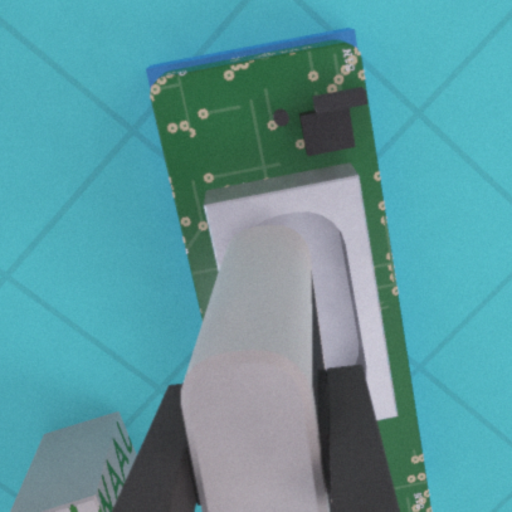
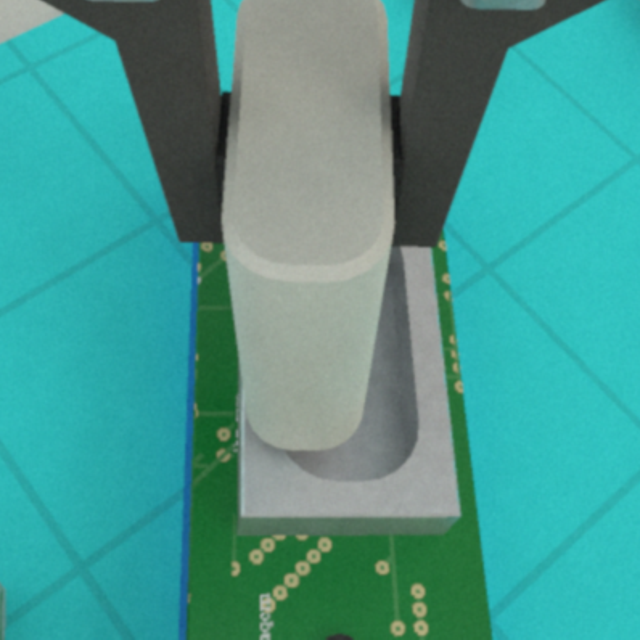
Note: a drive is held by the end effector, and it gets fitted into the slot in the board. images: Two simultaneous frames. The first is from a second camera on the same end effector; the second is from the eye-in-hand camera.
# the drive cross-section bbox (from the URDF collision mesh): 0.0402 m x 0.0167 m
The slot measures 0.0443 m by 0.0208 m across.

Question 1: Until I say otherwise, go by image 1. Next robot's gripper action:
Tilt the drive's tail end 6° right, pivoting on its leading end. Turn it 3° counterclockwise, as seen from its tail end. Shift the drive 5.8 mm right. Then push it straight in.
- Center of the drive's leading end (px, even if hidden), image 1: (277, 319)
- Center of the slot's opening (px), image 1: (305, 316)
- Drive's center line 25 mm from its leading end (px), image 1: (270, 387)
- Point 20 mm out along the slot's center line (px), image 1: (316, 367)
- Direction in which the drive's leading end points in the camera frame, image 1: [0.02, -0.25, 0.97]
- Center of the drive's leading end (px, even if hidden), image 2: (306, 322)
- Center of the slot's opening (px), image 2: (343, 335)
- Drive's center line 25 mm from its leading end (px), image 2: (307, 234)
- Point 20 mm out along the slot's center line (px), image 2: (364, 271)
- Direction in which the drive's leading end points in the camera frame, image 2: [-0.01, 0.51, 0.86]
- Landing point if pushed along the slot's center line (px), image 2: (305, 326)
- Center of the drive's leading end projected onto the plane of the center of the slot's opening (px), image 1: (276, 316)
